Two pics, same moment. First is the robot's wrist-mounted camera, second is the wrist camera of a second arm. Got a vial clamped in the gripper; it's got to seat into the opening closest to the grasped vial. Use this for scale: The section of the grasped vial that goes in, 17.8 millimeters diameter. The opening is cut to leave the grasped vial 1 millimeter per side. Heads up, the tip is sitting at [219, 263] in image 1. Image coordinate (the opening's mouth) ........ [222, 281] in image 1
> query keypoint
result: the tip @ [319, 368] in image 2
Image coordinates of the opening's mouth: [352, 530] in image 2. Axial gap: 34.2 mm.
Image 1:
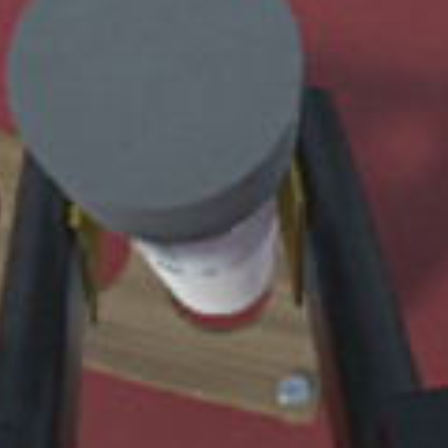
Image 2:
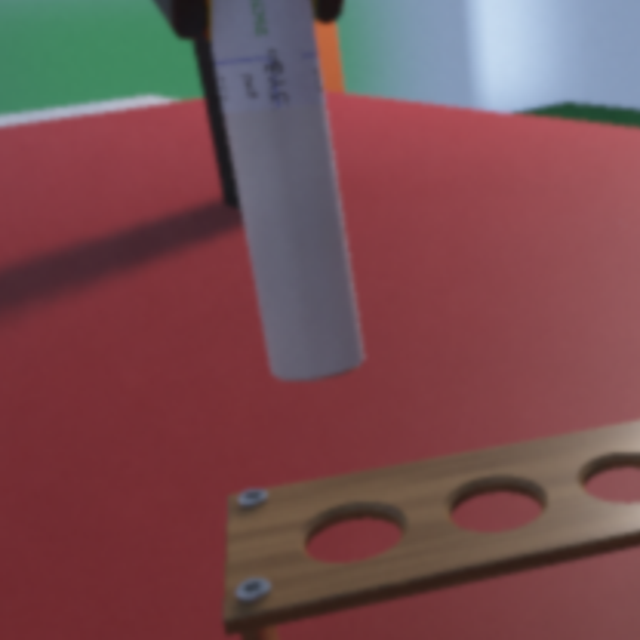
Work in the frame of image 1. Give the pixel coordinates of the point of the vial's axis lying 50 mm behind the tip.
[199, 205]
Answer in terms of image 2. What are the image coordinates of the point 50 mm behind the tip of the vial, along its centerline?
[275, 105]
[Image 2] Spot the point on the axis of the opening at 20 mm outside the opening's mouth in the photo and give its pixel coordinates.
[339, 443]
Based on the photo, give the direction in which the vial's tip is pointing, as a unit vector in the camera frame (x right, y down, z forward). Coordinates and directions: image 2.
[0.09, 0.96, 0.27]
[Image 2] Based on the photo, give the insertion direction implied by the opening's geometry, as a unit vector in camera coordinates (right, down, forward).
[0.05, 0.92, 0.38]
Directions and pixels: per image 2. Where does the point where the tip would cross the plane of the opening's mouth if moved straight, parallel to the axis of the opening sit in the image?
[342, 519]
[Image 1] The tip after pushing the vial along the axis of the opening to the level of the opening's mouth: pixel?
[223, 307]
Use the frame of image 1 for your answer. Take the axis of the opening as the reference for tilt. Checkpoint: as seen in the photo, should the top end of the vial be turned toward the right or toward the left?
right
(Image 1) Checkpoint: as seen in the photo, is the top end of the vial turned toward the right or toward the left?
left
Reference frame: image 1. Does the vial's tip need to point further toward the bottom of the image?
Yes
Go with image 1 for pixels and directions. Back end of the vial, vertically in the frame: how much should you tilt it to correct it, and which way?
7°, up
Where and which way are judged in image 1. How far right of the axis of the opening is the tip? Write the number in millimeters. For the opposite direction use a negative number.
0.0
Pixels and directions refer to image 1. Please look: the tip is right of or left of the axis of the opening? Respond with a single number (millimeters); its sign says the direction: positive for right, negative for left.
0.0
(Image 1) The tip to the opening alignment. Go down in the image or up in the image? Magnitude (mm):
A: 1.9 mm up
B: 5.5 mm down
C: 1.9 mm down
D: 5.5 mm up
D
